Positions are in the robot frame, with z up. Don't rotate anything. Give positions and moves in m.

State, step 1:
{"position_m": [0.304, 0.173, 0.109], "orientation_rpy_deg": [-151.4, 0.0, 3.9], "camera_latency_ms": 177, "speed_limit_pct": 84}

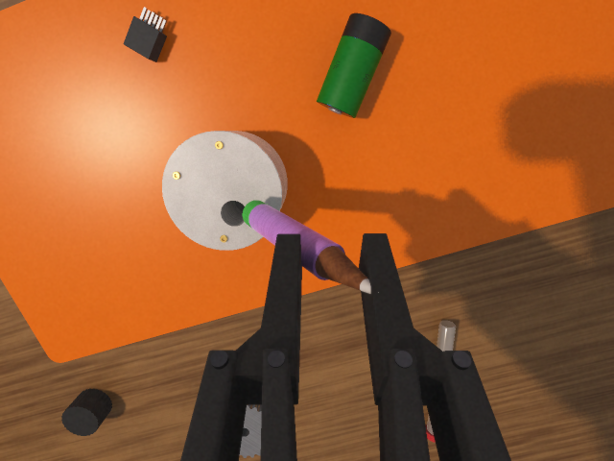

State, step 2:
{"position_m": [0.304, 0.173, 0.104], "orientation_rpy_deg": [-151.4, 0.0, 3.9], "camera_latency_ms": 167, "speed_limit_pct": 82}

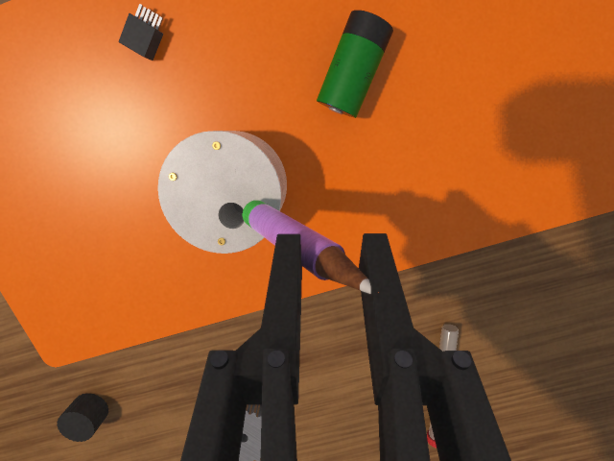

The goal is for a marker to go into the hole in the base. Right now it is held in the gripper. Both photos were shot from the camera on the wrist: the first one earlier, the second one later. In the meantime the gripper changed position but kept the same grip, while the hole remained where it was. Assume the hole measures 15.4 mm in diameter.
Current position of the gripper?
[0.304, 0.173, 0.104]

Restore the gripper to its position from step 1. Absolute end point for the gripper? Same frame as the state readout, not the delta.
[0.304, 0.173, 0.109]
